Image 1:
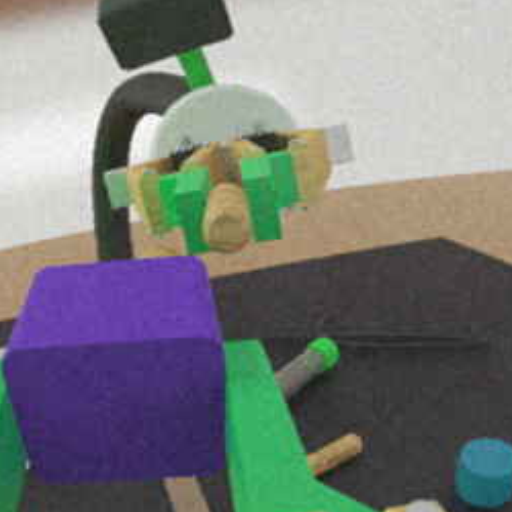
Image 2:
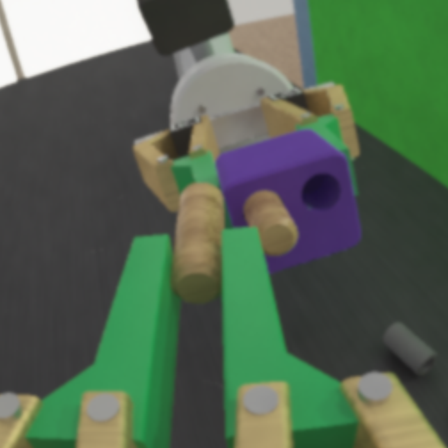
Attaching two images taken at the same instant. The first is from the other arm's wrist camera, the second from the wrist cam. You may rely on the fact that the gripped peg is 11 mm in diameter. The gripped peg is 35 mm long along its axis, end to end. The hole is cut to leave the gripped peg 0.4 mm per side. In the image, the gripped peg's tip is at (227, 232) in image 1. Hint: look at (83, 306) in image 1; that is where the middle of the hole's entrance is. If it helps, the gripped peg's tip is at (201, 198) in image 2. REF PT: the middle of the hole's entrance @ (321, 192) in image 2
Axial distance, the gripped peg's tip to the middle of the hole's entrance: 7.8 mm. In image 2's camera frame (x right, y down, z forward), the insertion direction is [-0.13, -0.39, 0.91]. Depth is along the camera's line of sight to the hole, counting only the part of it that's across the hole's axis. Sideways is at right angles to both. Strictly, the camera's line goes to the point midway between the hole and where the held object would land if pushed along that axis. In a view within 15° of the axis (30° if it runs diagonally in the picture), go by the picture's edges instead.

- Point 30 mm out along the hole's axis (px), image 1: (95, 251)
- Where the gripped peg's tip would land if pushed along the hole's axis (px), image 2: (200, 188)
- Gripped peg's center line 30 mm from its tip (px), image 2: (198, 272)
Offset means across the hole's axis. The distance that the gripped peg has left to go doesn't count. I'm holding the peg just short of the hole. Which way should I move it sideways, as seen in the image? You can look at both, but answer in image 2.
Right.
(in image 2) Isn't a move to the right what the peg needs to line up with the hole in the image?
Yes
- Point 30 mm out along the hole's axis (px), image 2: (357, 236)
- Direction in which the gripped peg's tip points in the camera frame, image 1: [-0.12, 0.42, -0.90]
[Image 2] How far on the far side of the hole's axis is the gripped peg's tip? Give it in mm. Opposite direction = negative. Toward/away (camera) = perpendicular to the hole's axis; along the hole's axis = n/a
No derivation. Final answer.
-17.7
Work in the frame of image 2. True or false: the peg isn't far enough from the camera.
True
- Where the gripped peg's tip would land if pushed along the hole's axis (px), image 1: (232, 246)
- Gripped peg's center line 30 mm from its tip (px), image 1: (227, 205)
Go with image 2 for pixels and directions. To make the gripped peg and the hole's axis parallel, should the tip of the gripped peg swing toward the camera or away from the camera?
Away
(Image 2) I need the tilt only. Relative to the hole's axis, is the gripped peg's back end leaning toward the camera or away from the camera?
Away
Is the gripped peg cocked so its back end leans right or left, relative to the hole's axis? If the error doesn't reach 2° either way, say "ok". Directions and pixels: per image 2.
Left
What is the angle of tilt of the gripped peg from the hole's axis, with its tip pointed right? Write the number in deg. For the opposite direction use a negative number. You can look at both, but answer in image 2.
+9
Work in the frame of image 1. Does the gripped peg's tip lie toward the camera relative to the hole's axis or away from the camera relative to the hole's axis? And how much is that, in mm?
Toward, 13.4 mm
